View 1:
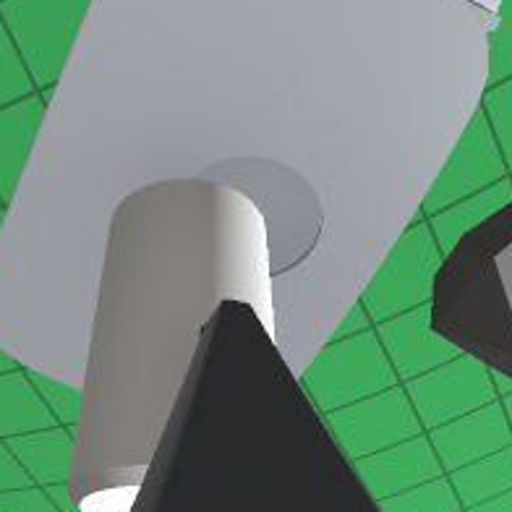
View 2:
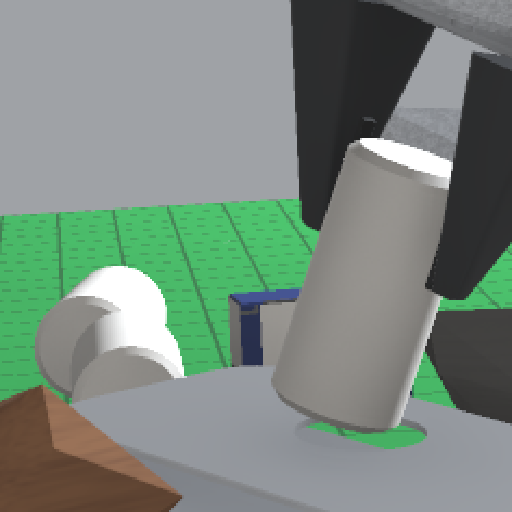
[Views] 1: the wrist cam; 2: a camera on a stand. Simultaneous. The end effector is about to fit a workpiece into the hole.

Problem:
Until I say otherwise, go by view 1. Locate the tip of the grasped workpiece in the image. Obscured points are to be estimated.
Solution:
(187, 227)

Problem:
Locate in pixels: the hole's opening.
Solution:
(248, 221)

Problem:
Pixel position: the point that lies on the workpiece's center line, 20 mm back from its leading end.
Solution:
(184, 309)

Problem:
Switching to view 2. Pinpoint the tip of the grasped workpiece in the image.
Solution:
(332, 409)

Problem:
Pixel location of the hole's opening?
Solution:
(360, 431)

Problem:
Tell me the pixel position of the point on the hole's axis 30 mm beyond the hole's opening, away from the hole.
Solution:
(364, 297)

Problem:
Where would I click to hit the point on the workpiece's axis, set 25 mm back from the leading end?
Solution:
(368, 301)

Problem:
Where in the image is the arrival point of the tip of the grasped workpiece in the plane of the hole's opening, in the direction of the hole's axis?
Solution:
(331, 443)

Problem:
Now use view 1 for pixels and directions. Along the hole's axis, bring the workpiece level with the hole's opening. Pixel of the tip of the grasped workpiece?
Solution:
(192, 208)

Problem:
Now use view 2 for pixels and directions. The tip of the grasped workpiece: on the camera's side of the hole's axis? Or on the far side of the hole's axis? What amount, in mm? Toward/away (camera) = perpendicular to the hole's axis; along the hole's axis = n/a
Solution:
10 mm to the camera's side

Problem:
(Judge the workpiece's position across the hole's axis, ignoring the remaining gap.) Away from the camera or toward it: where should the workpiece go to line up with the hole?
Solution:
Away from it

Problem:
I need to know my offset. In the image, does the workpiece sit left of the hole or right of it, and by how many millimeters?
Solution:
Left of it, 6 mm

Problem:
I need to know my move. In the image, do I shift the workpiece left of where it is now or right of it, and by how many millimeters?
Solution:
Right of it, 6 mm

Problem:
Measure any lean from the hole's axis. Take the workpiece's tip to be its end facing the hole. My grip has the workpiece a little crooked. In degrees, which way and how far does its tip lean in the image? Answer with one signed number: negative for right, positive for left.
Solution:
16°

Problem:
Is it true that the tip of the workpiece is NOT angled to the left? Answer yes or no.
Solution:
no

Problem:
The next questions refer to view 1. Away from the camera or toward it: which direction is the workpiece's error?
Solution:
Toward the camera.

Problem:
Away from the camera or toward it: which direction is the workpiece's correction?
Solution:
Away from the camera.
